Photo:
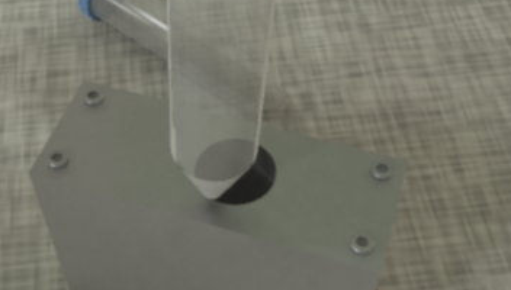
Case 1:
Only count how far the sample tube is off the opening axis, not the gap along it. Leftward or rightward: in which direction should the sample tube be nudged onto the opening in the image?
Rightward
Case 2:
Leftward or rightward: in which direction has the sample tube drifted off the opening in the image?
Leftward
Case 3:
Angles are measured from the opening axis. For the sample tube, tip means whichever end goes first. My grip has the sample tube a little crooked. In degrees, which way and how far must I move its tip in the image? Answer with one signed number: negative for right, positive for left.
-3°
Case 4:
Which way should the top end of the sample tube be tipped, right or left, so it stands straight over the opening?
It should be tipped left.
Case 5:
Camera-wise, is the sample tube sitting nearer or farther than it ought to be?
nearer
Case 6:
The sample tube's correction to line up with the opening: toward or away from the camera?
Away
